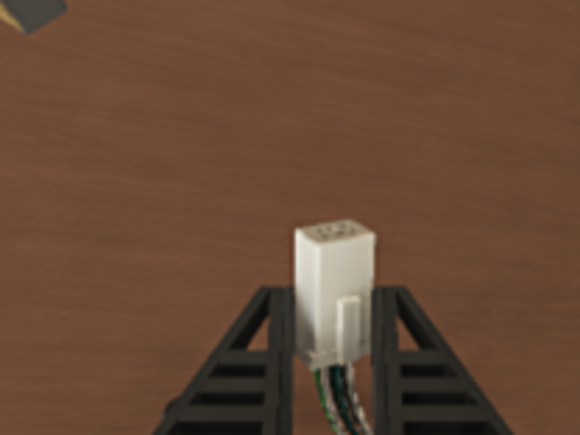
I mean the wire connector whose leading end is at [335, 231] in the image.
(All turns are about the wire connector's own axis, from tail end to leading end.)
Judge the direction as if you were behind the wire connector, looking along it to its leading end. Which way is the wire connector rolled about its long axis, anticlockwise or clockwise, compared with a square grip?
clockwise
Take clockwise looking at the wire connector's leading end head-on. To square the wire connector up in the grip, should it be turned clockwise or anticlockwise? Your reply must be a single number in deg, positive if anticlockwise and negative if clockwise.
-31
